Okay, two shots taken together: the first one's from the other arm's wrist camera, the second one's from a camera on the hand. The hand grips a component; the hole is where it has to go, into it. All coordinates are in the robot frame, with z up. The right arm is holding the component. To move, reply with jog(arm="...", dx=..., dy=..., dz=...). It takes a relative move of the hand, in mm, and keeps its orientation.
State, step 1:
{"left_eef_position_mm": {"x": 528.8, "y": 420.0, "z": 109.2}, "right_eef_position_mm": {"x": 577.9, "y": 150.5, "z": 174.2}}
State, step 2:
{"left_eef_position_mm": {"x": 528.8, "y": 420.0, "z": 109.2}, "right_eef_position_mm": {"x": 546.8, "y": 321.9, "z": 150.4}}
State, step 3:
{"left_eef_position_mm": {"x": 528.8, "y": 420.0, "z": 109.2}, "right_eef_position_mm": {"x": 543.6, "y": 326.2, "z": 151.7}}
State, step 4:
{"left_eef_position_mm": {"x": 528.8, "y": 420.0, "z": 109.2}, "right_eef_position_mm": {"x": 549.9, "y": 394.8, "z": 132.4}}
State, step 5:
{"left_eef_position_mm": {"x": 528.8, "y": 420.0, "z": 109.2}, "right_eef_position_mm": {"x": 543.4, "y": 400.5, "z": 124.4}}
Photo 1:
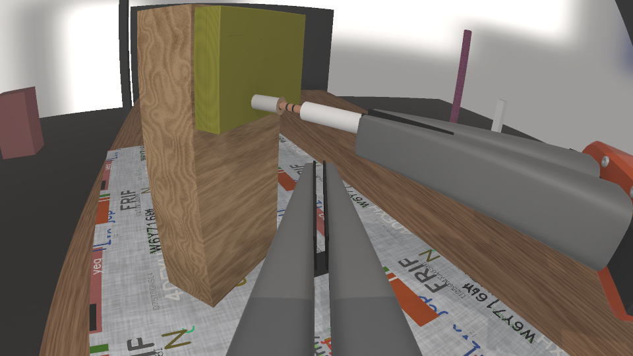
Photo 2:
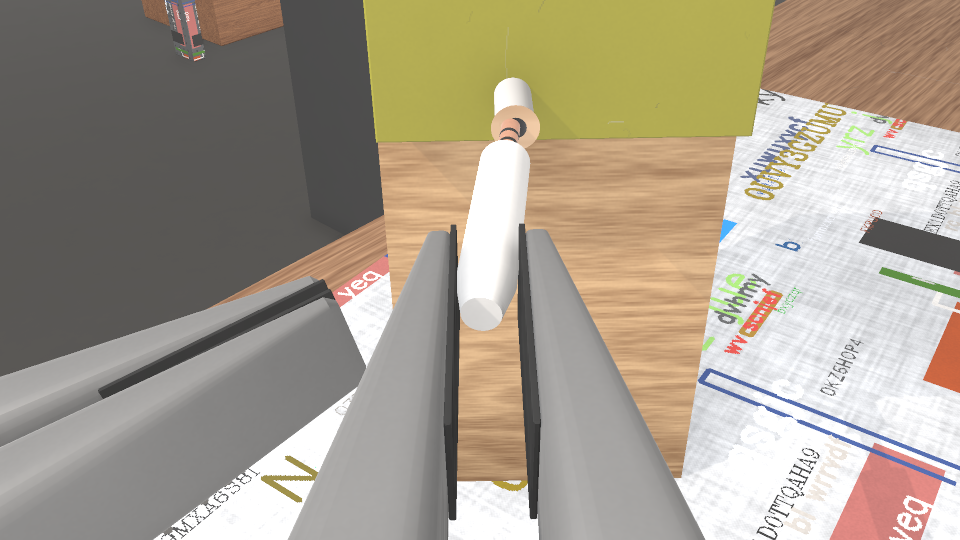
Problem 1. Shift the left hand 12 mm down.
jog(arm="left", dx=0.0, dy=0.0, dz=-12.0)
